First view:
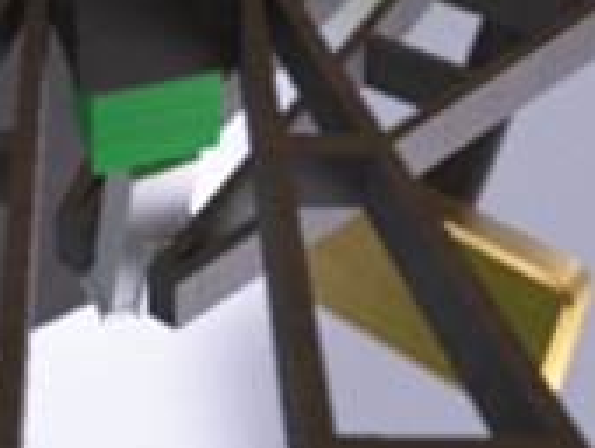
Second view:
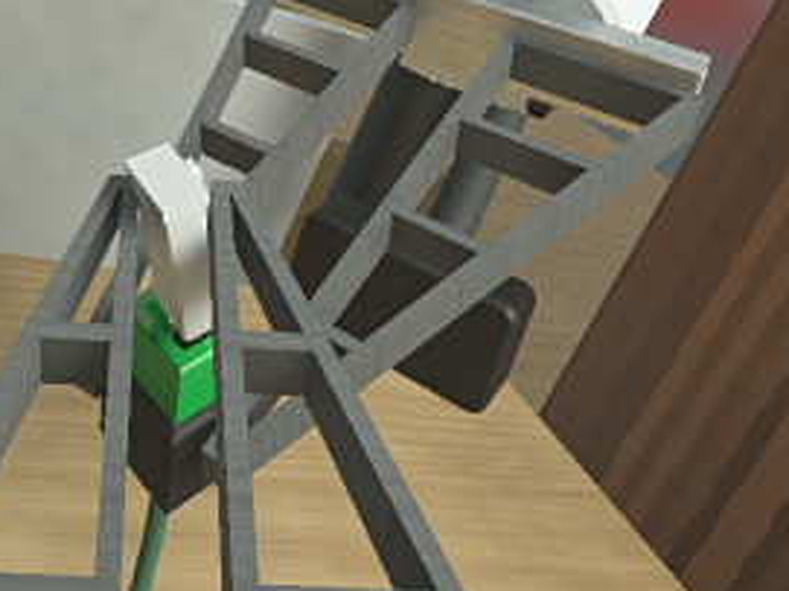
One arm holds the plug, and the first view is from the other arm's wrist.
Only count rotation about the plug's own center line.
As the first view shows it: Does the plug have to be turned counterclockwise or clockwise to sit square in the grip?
Counterclockwise
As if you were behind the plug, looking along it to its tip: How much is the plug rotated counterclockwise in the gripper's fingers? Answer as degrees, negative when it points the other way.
28
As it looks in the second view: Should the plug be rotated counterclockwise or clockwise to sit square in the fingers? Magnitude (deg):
Clockwise, 28°
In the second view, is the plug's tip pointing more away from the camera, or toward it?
Away
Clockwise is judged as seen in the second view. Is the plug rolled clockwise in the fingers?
No
